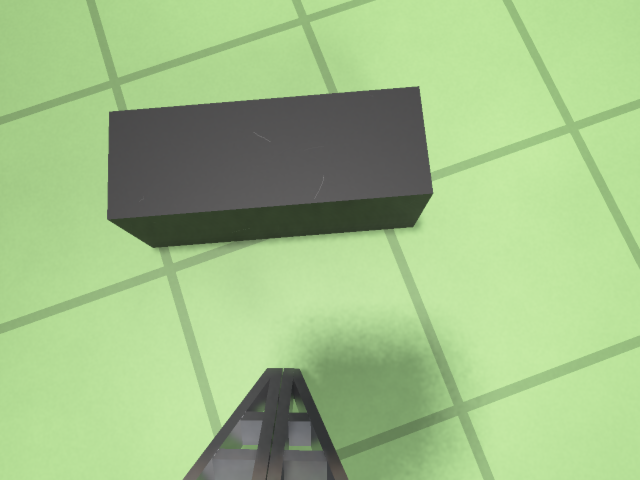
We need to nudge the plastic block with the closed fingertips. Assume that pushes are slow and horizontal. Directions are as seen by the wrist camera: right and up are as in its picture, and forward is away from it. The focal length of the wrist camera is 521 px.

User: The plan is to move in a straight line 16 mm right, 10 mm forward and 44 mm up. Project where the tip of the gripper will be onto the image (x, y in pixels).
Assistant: (364, 154)

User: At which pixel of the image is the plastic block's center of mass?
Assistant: (274, 174)

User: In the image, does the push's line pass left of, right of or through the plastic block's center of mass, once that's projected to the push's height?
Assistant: Right of it

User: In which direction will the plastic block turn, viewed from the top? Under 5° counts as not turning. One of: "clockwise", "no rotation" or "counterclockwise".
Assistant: counterclockwise

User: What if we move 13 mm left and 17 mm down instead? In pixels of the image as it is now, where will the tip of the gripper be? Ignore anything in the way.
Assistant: (215, 468)

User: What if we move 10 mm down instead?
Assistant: (283, 430)

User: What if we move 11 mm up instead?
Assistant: (282, 318)

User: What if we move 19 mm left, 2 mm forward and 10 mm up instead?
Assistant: (187, 323)
